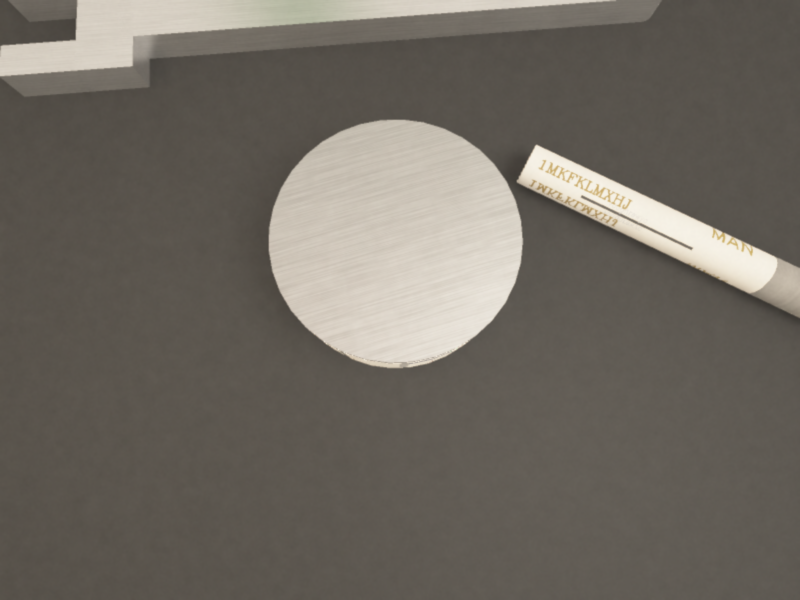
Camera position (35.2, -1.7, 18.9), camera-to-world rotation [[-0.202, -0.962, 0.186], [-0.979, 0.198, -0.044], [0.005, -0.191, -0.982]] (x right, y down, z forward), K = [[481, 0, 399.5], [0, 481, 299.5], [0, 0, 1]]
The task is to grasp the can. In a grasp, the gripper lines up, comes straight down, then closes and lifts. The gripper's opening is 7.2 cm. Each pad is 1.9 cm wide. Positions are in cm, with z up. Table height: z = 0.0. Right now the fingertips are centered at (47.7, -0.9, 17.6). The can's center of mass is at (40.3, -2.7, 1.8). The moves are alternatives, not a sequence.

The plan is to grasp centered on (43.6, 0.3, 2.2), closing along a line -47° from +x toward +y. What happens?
It slips out as the fingers close.

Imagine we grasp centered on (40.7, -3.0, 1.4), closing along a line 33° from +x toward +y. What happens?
A finger hits the can on the way in.

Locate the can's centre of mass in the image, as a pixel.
(395, 250)
